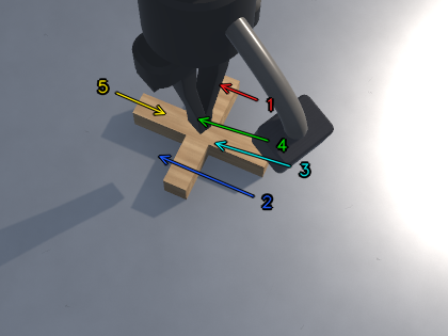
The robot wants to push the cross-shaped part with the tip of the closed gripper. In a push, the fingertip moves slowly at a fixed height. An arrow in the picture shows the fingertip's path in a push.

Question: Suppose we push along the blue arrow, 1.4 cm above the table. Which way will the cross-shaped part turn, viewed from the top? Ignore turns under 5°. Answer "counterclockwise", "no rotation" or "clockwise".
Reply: clockwise
